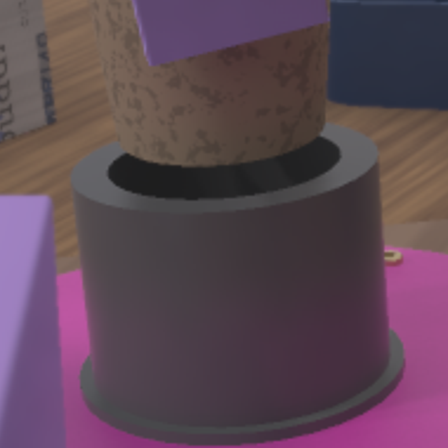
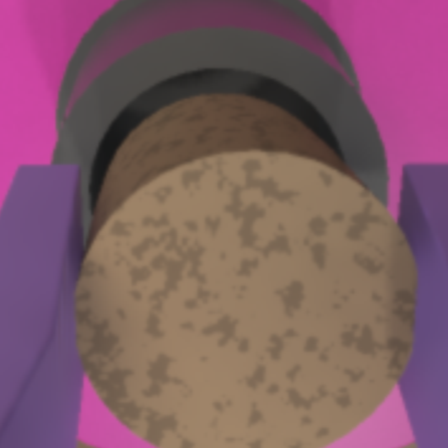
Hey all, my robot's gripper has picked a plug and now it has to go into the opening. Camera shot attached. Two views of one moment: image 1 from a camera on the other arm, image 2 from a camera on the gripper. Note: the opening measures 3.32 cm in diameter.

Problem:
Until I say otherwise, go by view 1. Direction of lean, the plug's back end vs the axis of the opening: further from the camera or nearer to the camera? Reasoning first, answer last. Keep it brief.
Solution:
If it were straight, the plug would be seen about 74° from end-on
It's seen about 71° from end-on
Its back end leans 74 - 71 = 3° nearer to the camera, so its leading end points further from the camera
=> nearer
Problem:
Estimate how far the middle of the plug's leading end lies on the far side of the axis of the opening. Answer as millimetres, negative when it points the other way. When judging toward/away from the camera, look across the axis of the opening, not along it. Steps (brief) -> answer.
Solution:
View 1: leading end at (221, 129), opening at (223, 161)
View 2: leading end at (219, 206), opening at (218, 194)
Let g be the gap along the axis, d the offset away from view 1's camera, and s the offset to the right in view 1
s ≈ 0.0 mm
In view 1 it looks 4.5 mm out along the axis: 0.96 g + 0.3 d = 4.5
In view 2 it looks -0.1 mm across the axis (right is positive): -0.97 d + 0.24 s = -0.1
Solving: g = 4.7 mm, d = 0.1 mm
=> 0.1
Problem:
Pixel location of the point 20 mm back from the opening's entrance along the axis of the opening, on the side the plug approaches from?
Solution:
(211, 23)
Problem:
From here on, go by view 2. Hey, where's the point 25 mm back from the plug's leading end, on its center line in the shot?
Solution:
(242, 296)
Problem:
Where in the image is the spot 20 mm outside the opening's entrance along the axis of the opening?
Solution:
(226, 257)
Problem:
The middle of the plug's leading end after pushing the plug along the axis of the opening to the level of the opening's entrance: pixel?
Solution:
(217, 193)
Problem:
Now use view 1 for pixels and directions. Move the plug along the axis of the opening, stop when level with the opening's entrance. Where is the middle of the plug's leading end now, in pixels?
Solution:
(224, 161)
